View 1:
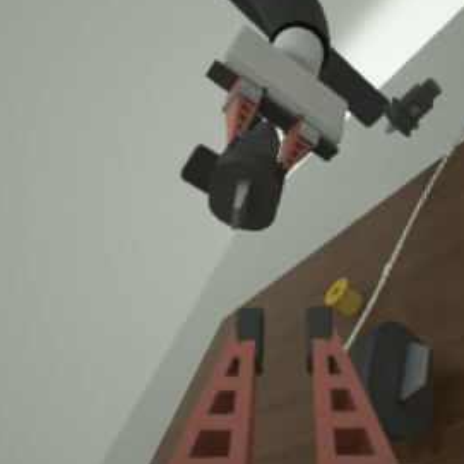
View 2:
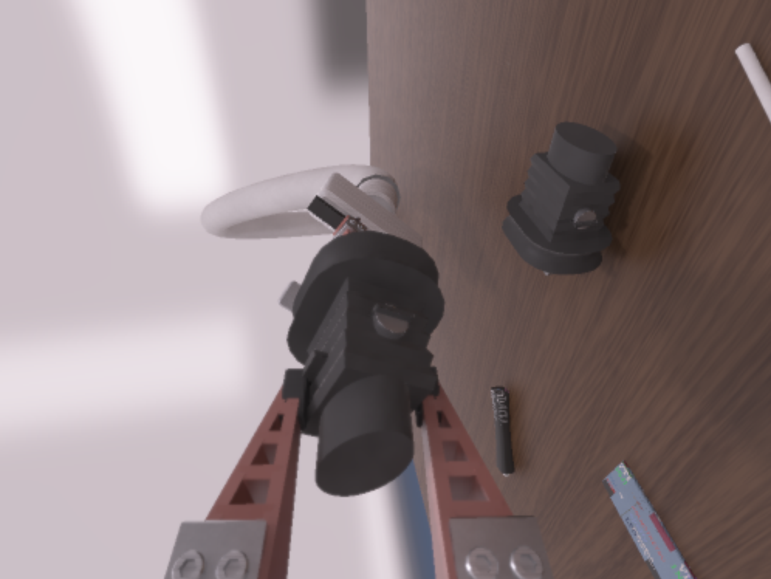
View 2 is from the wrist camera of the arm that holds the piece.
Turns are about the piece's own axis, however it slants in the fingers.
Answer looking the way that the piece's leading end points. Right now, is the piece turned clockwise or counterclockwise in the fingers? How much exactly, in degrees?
clockwise, 25.5°
